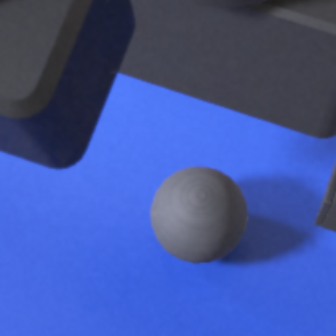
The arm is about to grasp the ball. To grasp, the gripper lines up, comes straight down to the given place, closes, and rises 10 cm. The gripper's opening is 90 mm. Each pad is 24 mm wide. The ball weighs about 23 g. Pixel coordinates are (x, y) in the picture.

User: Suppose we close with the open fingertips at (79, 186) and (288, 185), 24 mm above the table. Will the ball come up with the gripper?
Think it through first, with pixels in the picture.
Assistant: Way in: clear.
The fingers overlap it by 17 mm from their tips.
Width at the pads: 40 mm
Once gripped, the pads press on it about 10° from head-on.
Weight: about 23 g
Center of mass: (199, 214), 10 mm horizontally from the middle of where it's gripped
The pads can hold that.
Answer: Yes.
